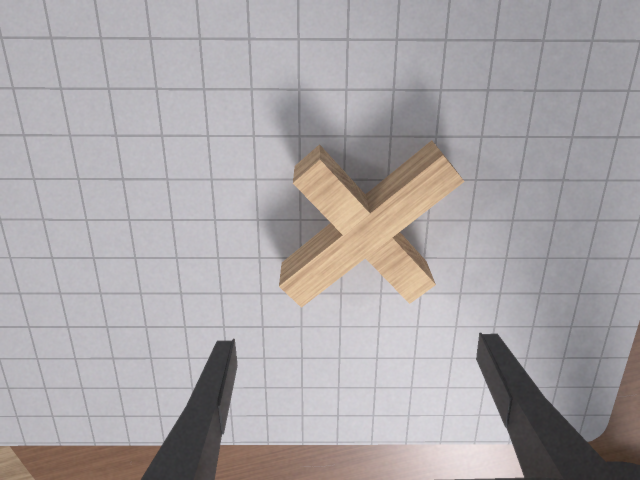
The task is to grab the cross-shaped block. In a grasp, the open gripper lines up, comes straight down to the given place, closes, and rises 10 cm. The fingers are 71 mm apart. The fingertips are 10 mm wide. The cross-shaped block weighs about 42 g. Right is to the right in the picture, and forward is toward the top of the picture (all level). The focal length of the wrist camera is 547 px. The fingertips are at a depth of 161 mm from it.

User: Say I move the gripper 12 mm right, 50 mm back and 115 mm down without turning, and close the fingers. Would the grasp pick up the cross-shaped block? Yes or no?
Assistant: No

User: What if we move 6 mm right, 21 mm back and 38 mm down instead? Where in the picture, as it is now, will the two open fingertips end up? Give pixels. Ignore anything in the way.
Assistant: (269, 335) and (459, 330)

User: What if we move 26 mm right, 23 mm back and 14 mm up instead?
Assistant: (326, 446) and (571, 440)

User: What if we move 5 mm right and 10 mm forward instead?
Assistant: (251, 323) and (498, 317)

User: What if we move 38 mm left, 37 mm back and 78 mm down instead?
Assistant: (179, 312) and (336, 308)
